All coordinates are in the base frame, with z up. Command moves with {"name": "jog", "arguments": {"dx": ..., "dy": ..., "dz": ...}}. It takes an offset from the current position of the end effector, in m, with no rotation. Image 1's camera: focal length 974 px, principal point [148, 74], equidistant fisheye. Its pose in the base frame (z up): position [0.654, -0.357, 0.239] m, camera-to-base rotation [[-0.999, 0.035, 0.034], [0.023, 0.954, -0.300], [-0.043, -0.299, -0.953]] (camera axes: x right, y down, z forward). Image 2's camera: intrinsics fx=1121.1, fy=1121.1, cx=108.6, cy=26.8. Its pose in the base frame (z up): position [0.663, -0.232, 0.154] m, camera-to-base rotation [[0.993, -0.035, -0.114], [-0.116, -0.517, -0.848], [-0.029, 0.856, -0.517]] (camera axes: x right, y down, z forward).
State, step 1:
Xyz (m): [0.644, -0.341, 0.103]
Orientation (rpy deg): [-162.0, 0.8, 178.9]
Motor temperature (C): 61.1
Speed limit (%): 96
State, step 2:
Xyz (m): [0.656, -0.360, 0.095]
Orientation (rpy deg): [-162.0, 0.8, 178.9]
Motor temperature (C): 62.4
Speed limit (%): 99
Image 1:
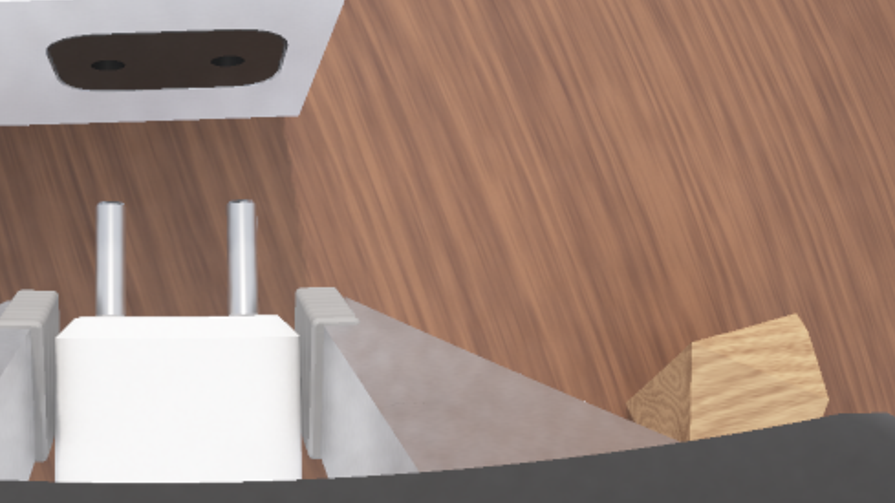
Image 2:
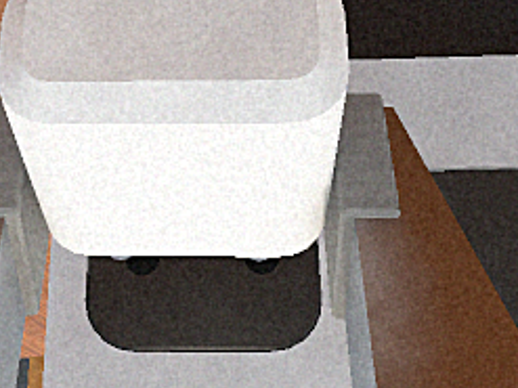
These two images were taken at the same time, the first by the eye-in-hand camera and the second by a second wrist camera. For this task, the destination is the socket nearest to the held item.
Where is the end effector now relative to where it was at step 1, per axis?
[0.012, -0.019, -0.008]
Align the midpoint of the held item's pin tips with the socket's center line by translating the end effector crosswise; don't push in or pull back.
{"name": "jog", "arguments": {"dx": 0.001, "dy": 0.000, "dz": -0.007}}
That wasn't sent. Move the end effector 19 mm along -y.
{"name": "jog", "arguments": {"dx": 0.000, "dy": -0.019, "dz": 0.000}}
